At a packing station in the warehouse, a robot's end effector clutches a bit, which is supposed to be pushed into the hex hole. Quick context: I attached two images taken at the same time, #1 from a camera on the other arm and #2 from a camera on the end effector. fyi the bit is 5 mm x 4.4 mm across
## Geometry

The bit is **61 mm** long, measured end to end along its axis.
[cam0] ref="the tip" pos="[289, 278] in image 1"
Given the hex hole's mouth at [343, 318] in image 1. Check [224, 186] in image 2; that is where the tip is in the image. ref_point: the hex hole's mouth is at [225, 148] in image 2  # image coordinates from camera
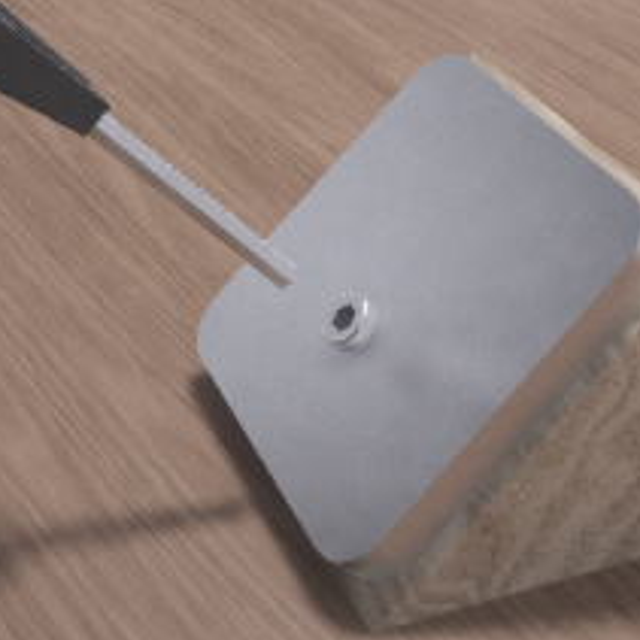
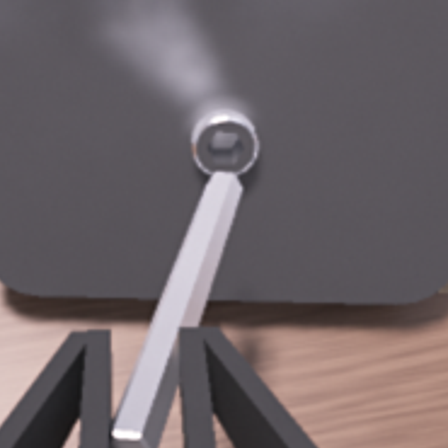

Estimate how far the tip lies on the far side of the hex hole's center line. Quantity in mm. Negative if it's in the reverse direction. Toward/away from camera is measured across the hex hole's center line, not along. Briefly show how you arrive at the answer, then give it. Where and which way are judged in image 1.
Image 1: tip at [289, 278], hex hole at [343, 318]
Image 2: tip at [224, 186], hex hole at [225, 148]
Let g be the gap along the axis, d the offset away from image 1's camera, and s the offset downward in image 1
s ≈ -0.2 mm
In image 1 it looks 11.5 mm out along the axis: 0.77 g + 0.64 d = 11.5
In image 2 it looks -1.2 mm across the axis (right is positive): -1.0 d - 0.06 s = -1.2
Solving: g = 13.9 mm, d = 1.2 mm
Final answer: 1.2
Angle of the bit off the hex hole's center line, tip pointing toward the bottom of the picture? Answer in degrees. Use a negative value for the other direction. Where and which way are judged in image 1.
3
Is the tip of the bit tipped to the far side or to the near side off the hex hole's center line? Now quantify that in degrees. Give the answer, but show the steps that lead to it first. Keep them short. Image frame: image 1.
If it were straight, the bit would be seen about 53° from end-on
It's seen about 65° from end-on
Its back end leans 65 - 53 = 12° to the far side, so its tip points to the near side
Final answer: Near side, 12 deg
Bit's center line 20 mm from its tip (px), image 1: [204, 210]
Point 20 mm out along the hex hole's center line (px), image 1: [269, 265]
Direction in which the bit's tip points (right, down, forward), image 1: [0.66, 0.63, 0.41]
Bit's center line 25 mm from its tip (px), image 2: [195, 267]
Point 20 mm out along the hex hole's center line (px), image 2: [237, 204]
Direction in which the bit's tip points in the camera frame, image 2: [0.18, -0.24, 0.95]
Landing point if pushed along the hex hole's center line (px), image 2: [217, 148]
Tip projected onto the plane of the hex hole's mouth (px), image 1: [340, 314]
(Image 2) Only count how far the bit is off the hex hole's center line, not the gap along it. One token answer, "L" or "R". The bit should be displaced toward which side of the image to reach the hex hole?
R
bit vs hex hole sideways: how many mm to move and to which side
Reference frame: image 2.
1.2 mm, right
